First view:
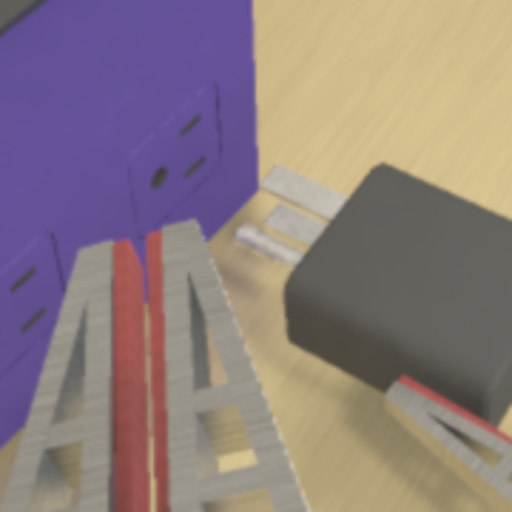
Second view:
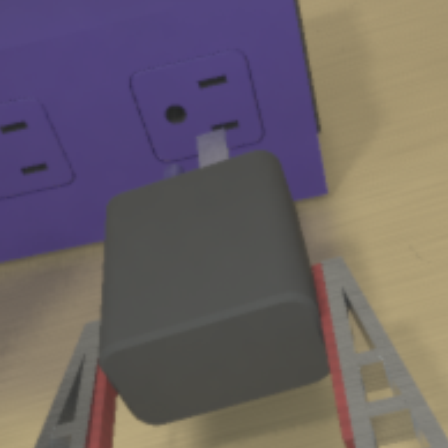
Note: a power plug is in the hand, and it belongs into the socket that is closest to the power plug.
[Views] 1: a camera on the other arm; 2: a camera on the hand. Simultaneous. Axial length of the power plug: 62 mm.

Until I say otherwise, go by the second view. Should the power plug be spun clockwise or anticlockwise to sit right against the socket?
clockwise

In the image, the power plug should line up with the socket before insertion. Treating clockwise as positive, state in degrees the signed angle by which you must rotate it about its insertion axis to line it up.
+5°

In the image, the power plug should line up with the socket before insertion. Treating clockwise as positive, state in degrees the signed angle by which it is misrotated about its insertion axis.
-5°

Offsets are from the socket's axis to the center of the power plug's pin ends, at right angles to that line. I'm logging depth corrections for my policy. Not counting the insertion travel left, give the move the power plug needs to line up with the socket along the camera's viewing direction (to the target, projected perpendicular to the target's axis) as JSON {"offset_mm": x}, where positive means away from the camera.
{"offset_mm": -2.0}

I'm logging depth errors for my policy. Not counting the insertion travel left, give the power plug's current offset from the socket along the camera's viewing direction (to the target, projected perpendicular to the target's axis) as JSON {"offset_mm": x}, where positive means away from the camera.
{"offset_mm": 2.0}

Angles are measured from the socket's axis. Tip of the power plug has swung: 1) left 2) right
1

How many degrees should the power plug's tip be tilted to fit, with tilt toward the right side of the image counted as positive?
3°

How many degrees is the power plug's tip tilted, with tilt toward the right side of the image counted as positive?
-3°
